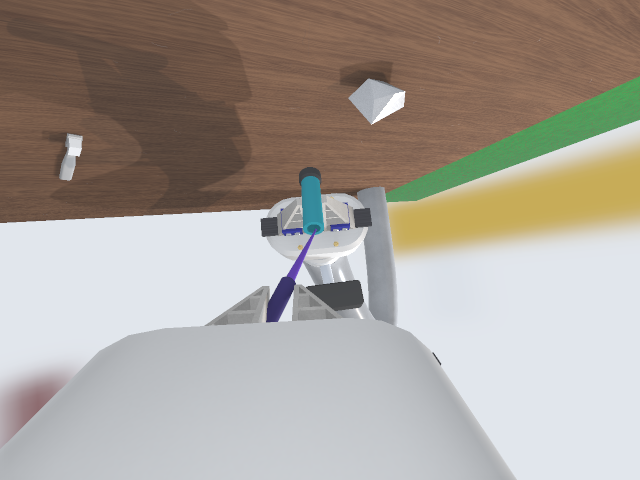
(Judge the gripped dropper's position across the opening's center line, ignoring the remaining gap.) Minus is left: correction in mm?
-1.5 mm

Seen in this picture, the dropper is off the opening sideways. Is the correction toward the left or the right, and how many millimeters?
Toward the left, 1.5 mm

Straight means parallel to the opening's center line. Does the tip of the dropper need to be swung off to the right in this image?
No.

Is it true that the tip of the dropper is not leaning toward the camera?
Yes

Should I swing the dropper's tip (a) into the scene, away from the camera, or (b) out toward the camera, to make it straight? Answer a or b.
b
